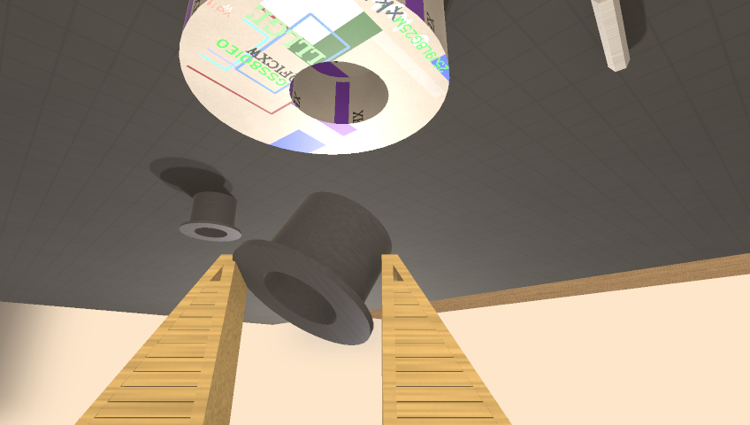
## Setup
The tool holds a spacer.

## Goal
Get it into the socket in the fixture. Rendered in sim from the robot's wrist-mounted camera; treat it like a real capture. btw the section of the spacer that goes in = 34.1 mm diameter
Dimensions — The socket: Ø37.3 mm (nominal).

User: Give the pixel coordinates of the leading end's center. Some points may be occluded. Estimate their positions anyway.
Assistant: (344, 230)

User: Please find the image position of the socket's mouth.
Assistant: (339, 96)

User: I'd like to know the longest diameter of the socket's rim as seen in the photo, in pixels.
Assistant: 99

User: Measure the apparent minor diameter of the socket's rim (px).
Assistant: 62

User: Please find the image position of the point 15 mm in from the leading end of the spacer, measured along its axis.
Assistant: (321, 265)

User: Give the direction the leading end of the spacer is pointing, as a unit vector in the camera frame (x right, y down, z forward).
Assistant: [0.43, -0.68, 0.59]

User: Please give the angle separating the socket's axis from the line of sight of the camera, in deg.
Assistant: 53

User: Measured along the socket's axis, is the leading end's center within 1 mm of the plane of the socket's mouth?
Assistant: no

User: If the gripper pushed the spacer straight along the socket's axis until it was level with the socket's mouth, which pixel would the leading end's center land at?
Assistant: (348, 96)

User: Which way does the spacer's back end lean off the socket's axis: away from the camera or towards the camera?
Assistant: towards

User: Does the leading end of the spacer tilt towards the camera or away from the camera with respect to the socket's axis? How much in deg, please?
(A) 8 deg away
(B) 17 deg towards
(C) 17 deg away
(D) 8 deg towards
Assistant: C

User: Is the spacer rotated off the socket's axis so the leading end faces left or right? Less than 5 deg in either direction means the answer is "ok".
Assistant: right

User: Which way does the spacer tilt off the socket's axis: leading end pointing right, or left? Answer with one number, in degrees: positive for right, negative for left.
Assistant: 27

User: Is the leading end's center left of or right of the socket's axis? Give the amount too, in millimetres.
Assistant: 3.5 mm right

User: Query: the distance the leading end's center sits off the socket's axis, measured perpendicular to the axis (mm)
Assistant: 3.5
